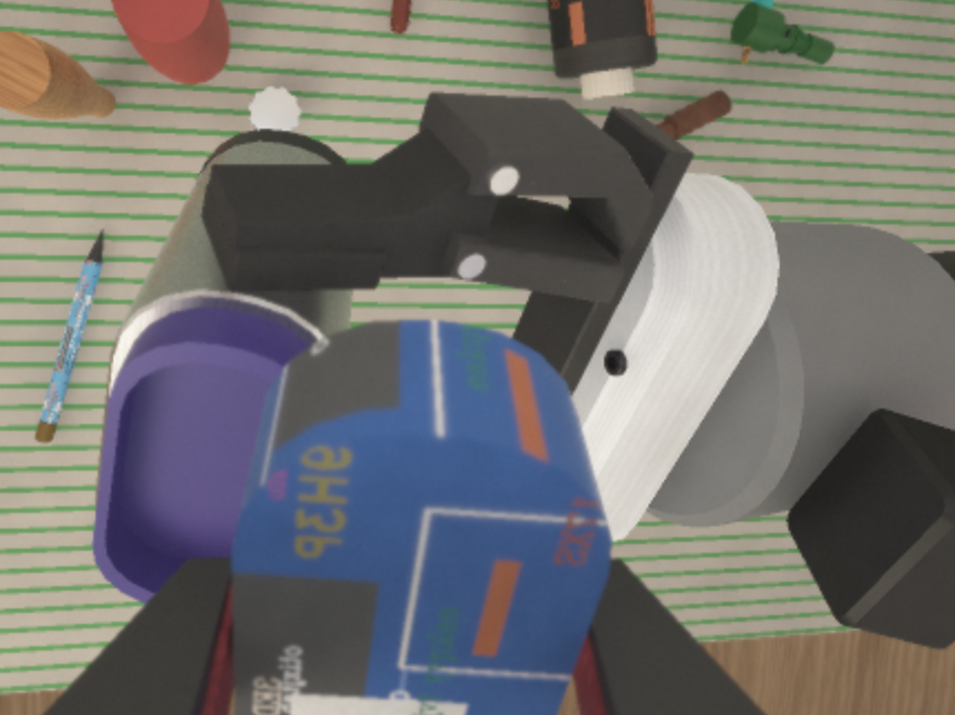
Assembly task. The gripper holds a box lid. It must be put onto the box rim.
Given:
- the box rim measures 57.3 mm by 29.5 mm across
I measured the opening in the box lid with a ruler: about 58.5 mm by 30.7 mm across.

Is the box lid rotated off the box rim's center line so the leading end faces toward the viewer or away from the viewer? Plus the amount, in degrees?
0°

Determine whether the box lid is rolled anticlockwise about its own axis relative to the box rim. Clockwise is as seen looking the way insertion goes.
yes

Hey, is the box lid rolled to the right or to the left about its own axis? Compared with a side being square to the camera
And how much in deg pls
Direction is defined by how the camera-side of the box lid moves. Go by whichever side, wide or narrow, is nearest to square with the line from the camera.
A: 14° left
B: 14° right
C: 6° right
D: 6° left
C

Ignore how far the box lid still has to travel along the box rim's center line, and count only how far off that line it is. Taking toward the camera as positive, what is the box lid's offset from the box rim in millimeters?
23 mm

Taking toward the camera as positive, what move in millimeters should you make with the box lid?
-23 mm

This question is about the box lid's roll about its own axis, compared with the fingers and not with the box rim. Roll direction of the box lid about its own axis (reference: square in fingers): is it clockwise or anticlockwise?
clockwise
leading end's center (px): (404,535)
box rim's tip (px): (200,495)
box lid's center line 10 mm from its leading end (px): (404,614)
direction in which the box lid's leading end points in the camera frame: [0.00, -0.52, 0.86]

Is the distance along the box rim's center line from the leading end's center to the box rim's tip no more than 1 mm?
no
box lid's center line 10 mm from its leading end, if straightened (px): (404,614)
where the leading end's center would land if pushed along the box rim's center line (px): (404,406)
